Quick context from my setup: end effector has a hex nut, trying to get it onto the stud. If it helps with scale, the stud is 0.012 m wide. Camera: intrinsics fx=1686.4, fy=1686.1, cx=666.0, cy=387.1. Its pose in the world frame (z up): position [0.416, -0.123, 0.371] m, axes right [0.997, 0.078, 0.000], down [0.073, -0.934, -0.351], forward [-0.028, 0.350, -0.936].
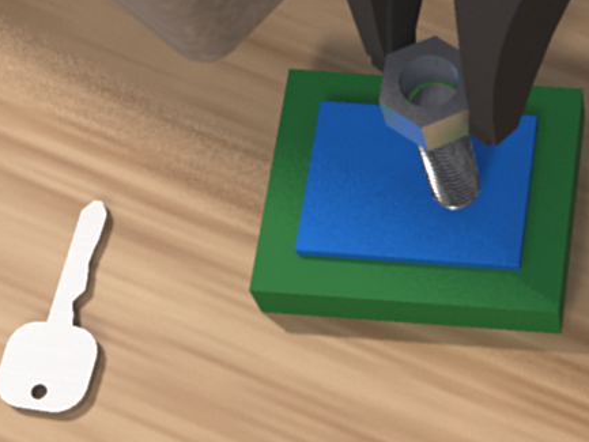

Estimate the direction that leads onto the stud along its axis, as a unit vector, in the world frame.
[0.00, 0.00, -1.00]
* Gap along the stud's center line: 0 mm
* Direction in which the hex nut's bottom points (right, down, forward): [0.00, 0.35, 0.94]
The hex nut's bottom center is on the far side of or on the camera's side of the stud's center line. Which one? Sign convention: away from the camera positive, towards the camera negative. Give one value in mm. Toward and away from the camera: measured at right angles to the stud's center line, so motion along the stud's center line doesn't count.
0
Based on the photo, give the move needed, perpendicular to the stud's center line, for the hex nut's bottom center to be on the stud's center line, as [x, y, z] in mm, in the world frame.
[0.0, 0.0, 0.0]
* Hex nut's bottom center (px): (434, 105)
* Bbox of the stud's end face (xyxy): [408, 82, 461, 129]
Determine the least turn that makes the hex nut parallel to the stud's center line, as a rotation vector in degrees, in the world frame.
[0, 0, 0]
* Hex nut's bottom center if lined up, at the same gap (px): (434, 105)
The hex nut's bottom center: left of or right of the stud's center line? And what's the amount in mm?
0 mm
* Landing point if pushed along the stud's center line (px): (435, 106)
